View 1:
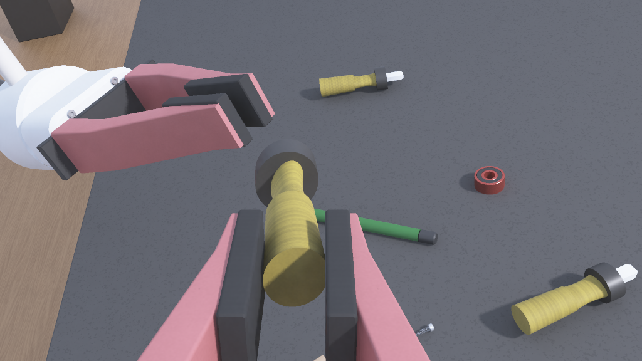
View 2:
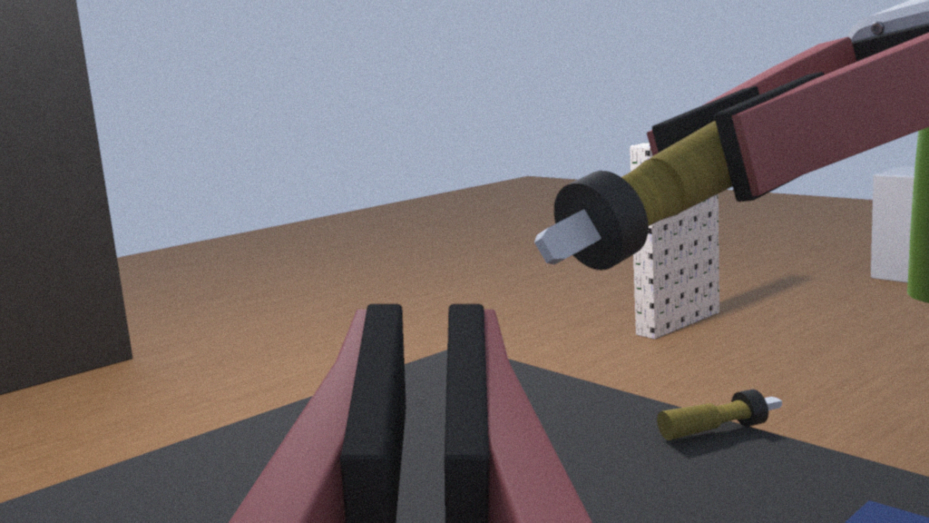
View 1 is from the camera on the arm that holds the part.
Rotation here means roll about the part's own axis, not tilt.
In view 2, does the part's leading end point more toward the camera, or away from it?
Toward
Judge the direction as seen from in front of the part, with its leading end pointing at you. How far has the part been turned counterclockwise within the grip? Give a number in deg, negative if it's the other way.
18.5
